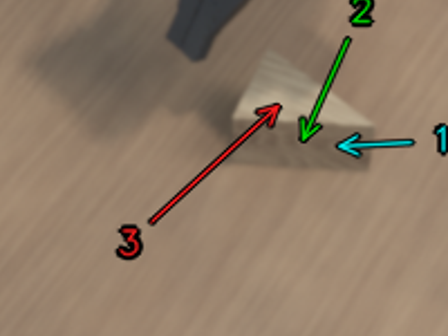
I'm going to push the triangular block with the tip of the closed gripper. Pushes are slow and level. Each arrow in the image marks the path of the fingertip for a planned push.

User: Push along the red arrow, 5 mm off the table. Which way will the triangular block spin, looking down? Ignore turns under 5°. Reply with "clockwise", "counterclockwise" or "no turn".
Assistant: clockwise
